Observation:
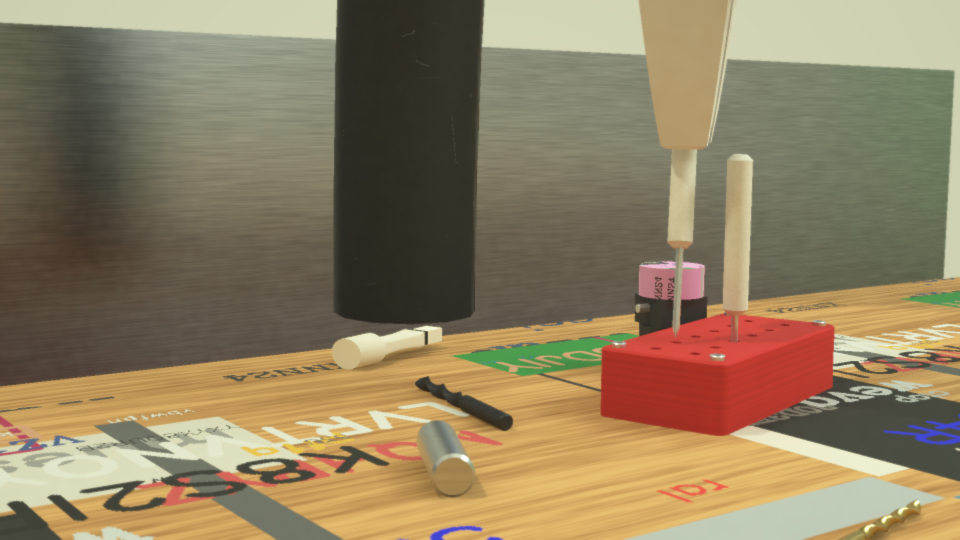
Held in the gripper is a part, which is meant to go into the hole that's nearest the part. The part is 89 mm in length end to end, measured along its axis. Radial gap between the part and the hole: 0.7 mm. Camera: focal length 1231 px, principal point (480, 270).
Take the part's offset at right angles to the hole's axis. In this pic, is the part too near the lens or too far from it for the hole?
Too near

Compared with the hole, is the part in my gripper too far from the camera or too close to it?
It's too close to the camera.

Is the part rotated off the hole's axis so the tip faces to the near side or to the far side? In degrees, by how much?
14° to the near side

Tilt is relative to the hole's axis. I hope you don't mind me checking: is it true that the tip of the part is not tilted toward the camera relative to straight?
No

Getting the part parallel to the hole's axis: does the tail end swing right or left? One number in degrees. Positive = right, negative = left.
-1

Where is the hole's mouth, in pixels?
(676, 342)

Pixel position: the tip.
(675, 338)

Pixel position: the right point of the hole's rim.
(681, 342)

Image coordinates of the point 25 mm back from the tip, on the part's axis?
(678, 267)

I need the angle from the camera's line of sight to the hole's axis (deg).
80

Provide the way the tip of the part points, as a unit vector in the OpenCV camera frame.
[-0.07, 0.99, -0.12]

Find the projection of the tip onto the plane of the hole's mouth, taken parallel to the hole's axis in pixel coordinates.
(675, 344)
